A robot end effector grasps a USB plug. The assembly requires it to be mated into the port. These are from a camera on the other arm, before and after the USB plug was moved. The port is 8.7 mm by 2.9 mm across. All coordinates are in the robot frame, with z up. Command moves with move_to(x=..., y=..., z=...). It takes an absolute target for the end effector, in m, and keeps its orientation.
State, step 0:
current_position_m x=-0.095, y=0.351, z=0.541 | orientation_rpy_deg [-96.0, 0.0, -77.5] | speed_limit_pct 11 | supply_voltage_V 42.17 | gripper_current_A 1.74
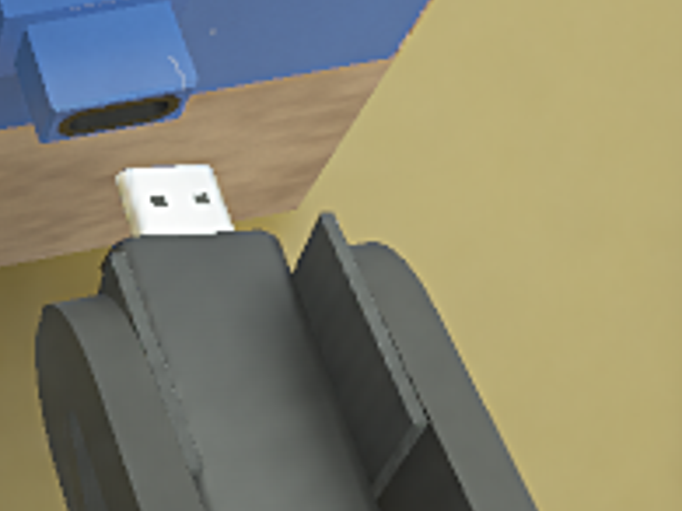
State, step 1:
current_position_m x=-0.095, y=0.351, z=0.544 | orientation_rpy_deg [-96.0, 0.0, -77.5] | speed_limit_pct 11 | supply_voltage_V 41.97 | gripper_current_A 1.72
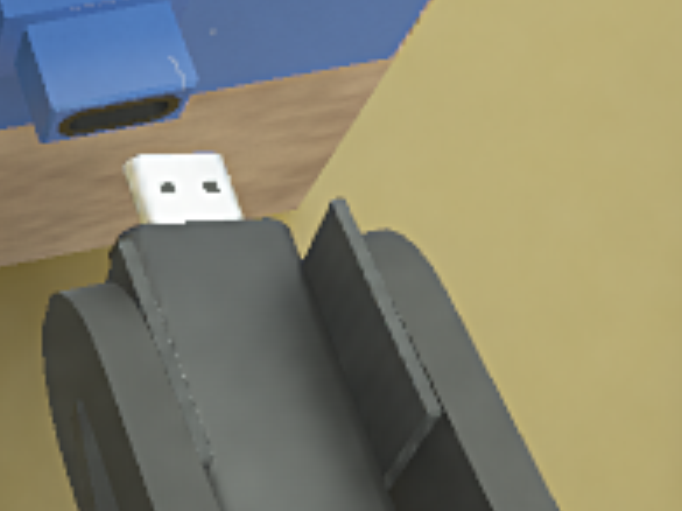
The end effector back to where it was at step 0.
move_to(x=-0.095, y=0.351, z=0.541)
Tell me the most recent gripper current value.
1.72 A
